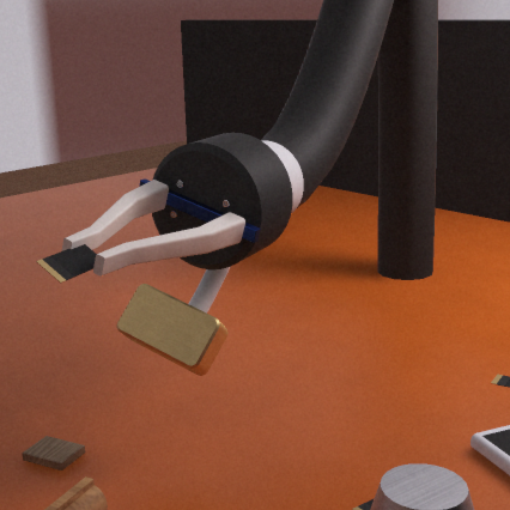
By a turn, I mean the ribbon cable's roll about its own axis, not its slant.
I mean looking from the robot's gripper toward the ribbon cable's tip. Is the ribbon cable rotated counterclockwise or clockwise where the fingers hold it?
Counterclockwise
